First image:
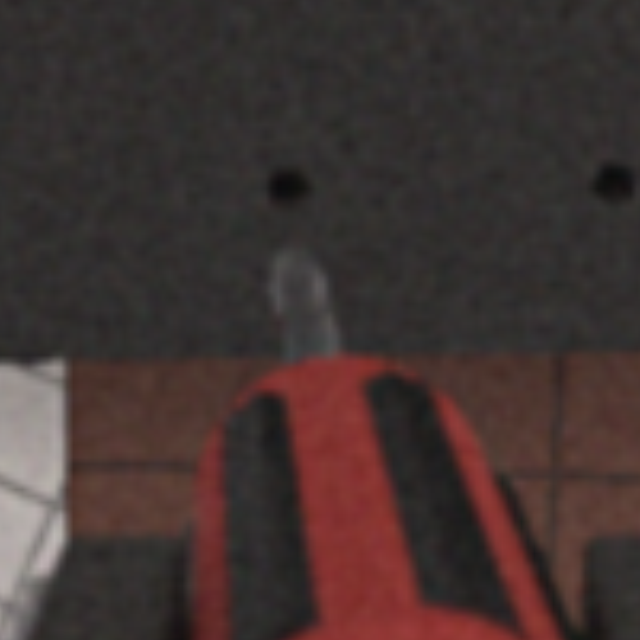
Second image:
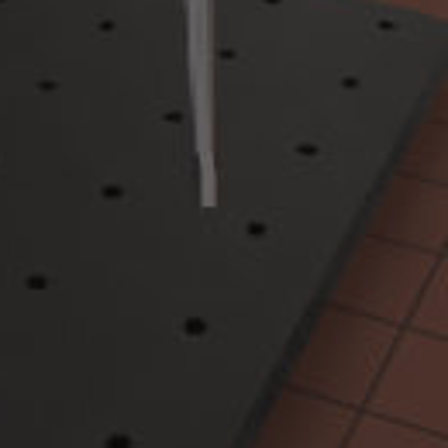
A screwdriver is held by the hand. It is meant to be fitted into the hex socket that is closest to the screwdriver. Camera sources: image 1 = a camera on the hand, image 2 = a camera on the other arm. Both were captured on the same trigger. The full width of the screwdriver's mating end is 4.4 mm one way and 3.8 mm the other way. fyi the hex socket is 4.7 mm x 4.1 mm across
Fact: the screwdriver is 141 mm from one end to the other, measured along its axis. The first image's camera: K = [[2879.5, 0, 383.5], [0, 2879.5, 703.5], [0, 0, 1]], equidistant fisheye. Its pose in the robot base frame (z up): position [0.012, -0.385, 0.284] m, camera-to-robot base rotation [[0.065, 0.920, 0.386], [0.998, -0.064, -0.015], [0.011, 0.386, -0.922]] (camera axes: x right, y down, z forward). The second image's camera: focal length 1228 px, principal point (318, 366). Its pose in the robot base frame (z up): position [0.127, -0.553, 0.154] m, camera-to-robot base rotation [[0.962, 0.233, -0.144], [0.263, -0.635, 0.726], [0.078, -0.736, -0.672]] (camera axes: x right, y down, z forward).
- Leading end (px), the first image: (294, 269)
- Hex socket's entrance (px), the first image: (287, 189)
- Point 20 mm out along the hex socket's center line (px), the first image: (282, 237)
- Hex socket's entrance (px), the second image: (194, 325)
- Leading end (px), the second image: (207, 202)
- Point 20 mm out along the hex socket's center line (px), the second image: (196, 235)
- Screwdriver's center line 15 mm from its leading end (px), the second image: (204, 119)
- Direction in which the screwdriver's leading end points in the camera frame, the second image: [-0.02, 0.79, 0.62]
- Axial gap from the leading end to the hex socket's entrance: 26.4 mm
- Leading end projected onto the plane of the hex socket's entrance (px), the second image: (204, 324)
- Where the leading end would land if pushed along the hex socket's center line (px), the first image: (299, 203)
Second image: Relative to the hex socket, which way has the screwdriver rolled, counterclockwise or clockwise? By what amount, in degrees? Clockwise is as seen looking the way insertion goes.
Unclear from this view: somewhere between 22.0 degrees clockwise and 12.0 degrees counterclockwise. A closer look or another angle would help.
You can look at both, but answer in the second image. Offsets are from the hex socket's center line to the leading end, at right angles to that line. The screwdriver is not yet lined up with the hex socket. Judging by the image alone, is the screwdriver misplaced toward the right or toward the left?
Toward the right
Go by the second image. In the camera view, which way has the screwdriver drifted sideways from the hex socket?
To the right
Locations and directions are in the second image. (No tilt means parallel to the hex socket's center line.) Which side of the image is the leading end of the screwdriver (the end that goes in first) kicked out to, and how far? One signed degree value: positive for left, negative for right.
-2.9°
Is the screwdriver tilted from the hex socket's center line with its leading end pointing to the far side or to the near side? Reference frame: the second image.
Near side
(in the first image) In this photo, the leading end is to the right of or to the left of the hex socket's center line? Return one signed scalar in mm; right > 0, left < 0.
1.2
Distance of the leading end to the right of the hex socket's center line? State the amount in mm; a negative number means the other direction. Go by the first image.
1.2
